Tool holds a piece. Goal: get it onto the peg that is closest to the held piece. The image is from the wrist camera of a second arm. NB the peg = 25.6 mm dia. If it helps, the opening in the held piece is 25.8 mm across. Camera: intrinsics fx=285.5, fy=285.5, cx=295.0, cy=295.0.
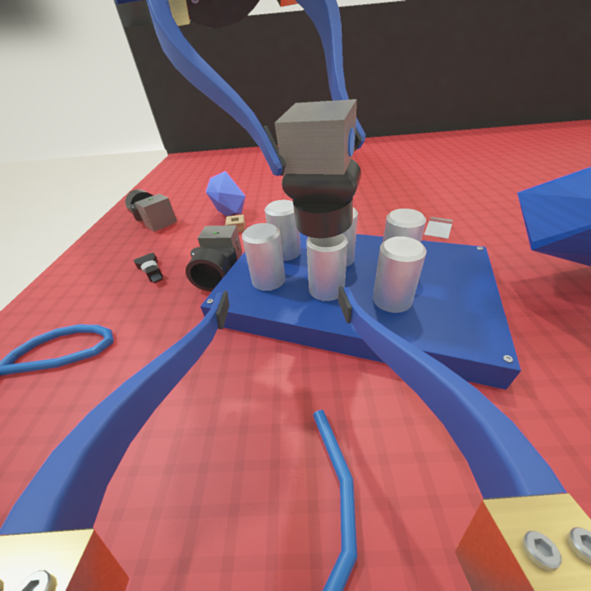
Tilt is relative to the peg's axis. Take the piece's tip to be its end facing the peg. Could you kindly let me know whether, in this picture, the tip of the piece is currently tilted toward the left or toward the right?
The tip is tilted toward the right.
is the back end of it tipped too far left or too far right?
left
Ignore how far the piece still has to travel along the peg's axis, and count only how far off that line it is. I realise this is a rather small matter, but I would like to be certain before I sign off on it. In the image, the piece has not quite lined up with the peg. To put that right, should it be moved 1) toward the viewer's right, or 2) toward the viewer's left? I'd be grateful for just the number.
1
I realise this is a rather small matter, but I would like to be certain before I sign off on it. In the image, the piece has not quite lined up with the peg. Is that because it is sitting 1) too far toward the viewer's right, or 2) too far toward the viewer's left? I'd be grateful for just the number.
2
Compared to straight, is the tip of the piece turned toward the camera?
No
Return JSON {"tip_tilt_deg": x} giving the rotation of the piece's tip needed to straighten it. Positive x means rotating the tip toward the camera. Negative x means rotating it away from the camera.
{"tip_tilt_deg": 5}
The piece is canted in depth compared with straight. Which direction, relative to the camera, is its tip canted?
Away from the camera
